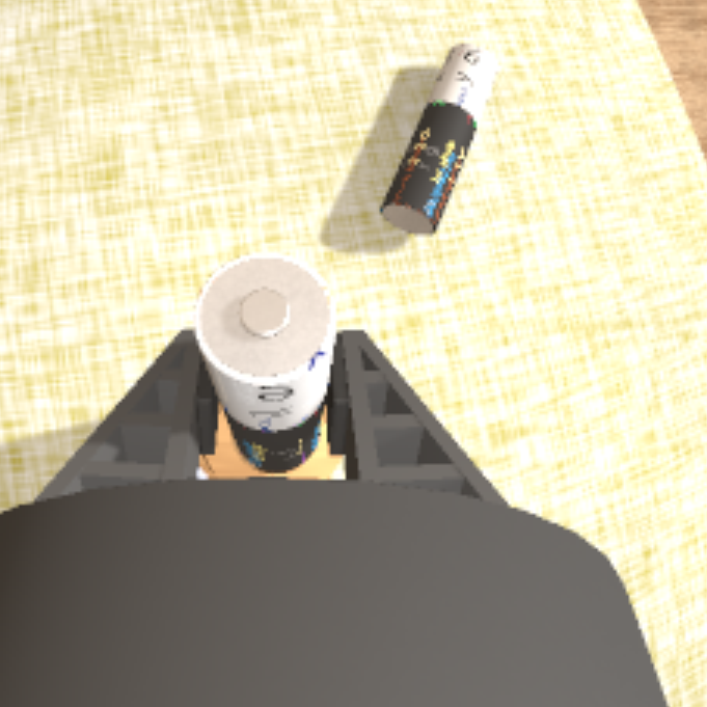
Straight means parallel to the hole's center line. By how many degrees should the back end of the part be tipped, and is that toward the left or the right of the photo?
8.6°, toward the right.

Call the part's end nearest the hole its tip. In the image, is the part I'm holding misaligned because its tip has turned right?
Yes

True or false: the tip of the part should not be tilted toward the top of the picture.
False
